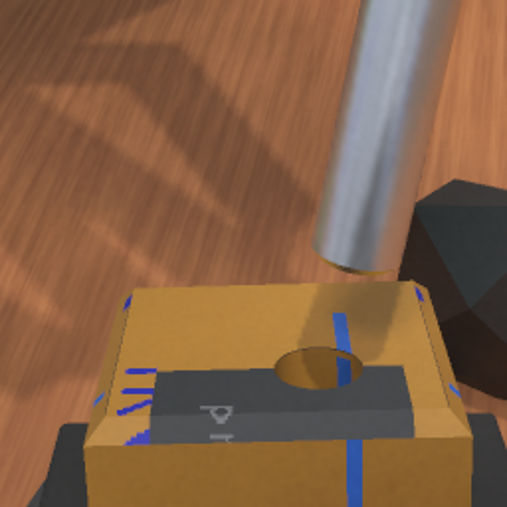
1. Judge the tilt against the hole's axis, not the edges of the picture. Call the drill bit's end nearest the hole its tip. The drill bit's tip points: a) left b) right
a
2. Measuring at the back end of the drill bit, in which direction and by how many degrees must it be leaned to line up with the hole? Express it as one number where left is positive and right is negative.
+11.9°
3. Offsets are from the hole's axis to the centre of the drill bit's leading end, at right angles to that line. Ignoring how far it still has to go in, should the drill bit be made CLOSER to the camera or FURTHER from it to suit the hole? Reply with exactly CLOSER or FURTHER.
FURTHER
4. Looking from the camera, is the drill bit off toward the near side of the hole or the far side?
Near side
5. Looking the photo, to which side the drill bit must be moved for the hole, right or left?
Left
